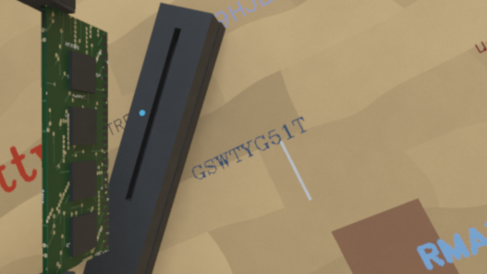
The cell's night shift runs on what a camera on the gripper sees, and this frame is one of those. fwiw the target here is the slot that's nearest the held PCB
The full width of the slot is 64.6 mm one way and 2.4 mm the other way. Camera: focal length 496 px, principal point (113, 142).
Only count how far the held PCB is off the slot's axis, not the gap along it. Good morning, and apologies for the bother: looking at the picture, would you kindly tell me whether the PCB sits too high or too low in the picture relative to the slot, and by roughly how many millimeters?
Too low, by 9.5 mm
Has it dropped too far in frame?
Yes
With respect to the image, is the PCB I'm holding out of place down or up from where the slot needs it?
down
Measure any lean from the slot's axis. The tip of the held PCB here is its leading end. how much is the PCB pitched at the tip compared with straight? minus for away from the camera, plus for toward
+3.3°
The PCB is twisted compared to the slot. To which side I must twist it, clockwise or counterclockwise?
Clockwise
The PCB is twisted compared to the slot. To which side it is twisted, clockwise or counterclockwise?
Counterclockwise
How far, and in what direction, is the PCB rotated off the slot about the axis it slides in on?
17.0 degrees counterclockwise
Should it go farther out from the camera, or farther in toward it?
Farther in toward the camera, 2.7 mm.
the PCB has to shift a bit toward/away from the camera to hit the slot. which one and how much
toward, 2.7 mm
